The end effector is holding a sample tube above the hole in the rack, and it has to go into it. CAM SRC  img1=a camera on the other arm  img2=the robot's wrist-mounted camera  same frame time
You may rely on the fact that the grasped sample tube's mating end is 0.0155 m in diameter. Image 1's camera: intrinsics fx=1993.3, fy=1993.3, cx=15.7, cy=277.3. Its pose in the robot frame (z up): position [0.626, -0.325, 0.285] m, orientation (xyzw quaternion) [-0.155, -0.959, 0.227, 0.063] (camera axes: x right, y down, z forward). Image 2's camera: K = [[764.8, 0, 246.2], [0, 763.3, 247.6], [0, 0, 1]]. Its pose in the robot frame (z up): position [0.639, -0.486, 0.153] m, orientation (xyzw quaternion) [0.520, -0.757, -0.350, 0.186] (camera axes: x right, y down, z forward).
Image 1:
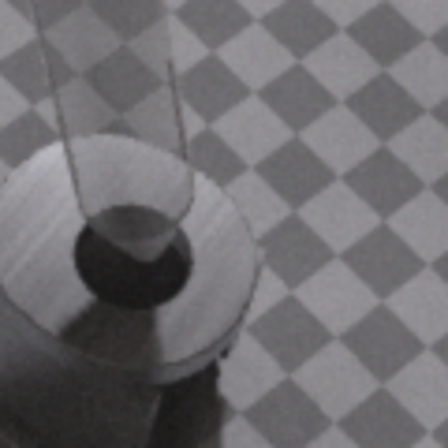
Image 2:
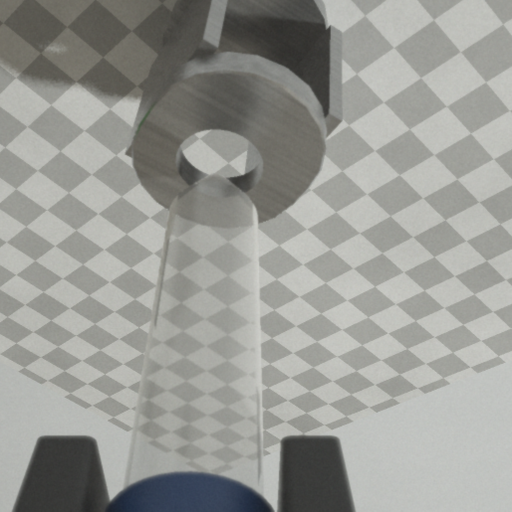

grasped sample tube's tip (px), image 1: x=148, y=250
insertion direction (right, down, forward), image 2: [0.08, -0.72, 0.69]
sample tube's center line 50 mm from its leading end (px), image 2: x=202, y=363
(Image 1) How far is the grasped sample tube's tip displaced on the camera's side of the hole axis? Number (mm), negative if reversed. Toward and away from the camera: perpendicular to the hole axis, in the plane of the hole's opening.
0.2
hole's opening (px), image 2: x=219, y=164
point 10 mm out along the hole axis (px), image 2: x=213, y=200
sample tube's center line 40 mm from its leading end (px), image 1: x=110, y=67
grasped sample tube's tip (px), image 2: x=215, y=182
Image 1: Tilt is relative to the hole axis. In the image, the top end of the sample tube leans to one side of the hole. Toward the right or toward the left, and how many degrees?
Toward the left, 14°
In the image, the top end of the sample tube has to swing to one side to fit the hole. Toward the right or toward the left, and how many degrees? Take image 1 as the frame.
Toward the right, 14°
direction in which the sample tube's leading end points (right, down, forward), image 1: [0.17, 0.53, 0.83]
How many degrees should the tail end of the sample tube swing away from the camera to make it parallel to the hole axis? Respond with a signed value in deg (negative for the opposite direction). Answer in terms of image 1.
-3
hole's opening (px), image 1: x=133, y=256
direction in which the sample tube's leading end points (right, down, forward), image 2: [0.00, -0.55, 0.83]
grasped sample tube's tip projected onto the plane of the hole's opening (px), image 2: x=217, y=171
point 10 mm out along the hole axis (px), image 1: x=141, y=221
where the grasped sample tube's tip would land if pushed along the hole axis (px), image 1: x=145, y=260
